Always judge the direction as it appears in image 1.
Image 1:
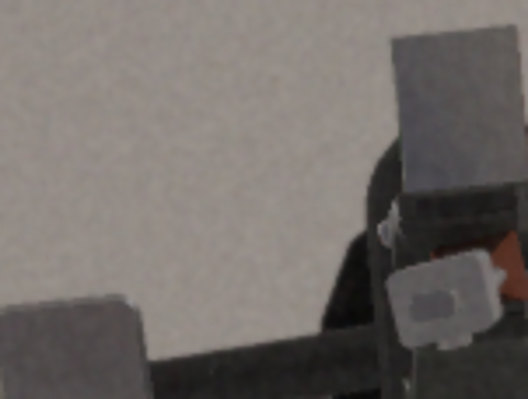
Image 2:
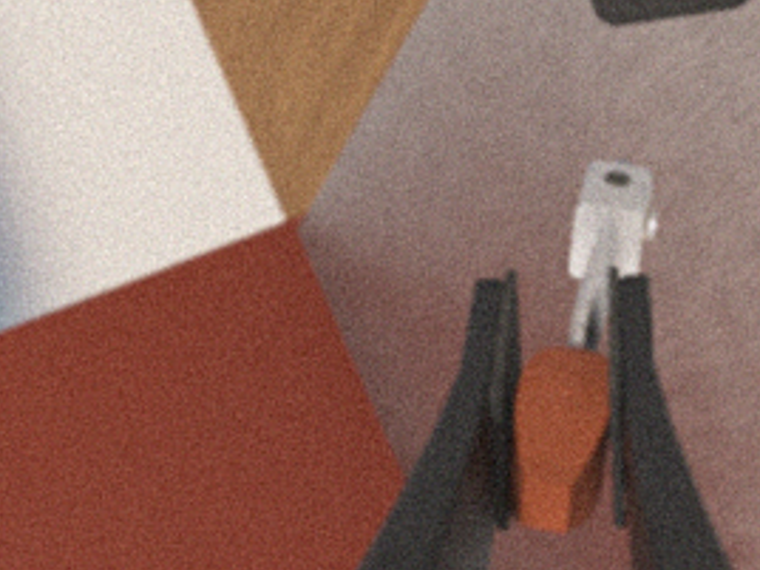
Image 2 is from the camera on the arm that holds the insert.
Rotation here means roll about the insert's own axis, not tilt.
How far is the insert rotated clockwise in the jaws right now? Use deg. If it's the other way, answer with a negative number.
-8
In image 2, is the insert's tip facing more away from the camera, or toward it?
Away
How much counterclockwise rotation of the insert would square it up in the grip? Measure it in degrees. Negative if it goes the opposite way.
-8
